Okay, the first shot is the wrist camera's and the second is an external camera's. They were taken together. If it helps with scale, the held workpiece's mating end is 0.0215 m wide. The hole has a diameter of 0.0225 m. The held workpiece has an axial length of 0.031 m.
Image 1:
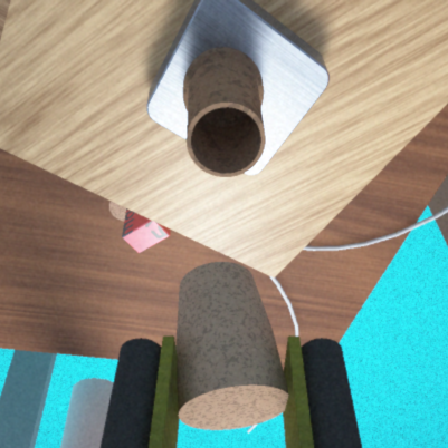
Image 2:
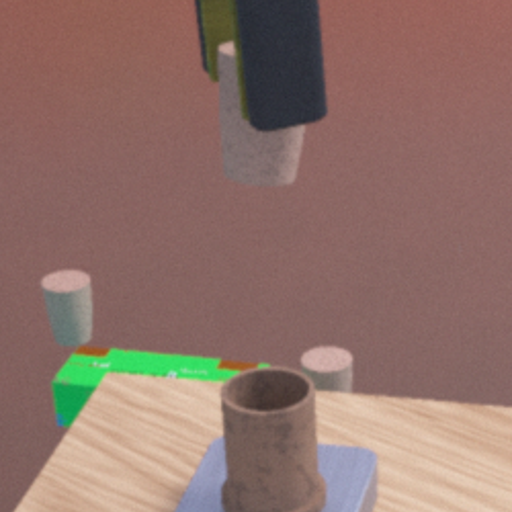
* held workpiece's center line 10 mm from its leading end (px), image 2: (261, 137)
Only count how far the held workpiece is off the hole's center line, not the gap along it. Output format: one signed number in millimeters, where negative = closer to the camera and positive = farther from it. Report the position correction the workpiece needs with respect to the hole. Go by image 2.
4.0
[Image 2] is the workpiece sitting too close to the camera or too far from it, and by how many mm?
too close to the camera, 4.0 mm
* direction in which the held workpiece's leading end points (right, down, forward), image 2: [-0.11, 0.91, 0.39]
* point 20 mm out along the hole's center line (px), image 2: (263, 324)
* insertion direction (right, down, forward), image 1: [-0.04, -0.78, 0.63]
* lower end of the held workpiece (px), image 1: (216, 285)
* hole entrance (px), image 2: (267, 389)
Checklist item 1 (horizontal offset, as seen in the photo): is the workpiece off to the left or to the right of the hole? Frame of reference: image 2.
Right
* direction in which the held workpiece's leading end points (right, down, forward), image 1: [-0.13, -0.85, 0.51]
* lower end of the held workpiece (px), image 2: (259, 176)
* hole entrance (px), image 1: (226, 142)
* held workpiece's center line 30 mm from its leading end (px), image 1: (234, 404)
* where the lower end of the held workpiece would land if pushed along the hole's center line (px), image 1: (213, 142)
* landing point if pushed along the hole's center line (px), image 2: (272, 397)
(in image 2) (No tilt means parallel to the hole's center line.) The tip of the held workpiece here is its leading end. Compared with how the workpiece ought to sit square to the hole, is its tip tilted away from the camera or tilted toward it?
Toward it
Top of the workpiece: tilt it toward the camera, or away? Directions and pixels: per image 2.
Toward
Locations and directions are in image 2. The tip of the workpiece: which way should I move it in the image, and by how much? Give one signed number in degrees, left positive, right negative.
-6°
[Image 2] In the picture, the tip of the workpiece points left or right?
left
